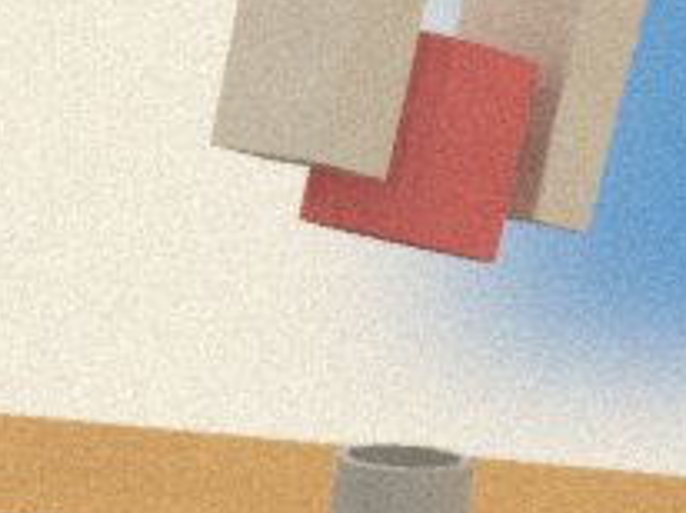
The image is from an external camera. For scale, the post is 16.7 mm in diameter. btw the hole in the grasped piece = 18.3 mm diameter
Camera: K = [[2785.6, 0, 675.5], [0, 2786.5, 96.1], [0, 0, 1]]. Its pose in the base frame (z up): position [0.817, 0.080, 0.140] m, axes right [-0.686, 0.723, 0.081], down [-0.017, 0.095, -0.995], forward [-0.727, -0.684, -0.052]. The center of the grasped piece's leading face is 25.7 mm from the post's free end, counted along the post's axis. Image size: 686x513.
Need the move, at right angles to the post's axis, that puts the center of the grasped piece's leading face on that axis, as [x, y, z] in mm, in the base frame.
[-1.7, 2.5, 0.0]
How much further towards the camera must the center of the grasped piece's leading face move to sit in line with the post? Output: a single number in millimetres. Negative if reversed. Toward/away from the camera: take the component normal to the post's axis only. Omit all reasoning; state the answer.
+0.7
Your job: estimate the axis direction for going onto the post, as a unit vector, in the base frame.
[0.00, 0.00, -1.00]
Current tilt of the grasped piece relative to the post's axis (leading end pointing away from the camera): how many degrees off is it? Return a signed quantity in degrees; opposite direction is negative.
-7.8
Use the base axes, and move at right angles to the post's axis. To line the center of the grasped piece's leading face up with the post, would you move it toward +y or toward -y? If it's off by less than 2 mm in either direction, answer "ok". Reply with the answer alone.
+y
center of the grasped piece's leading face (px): [396, 241]
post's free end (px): [404, 456]
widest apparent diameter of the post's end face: 138 px
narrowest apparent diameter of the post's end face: 26 px
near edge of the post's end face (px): [403, 469]
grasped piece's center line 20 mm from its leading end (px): [433, 79]
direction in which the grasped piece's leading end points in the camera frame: [-0.21, 0.97, -0.10]
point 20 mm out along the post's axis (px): [416, 291]
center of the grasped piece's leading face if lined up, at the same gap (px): [420, 243]
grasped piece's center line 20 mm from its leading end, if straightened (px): [409, 75]
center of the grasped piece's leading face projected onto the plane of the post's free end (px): [380, 453]
